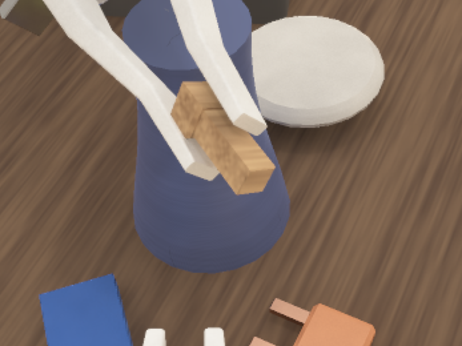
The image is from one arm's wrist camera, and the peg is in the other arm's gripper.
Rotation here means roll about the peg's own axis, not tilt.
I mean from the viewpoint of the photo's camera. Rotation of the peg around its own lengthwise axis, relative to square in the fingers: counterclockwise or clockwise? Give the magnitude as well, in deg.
Counterclockwise, 23.3°
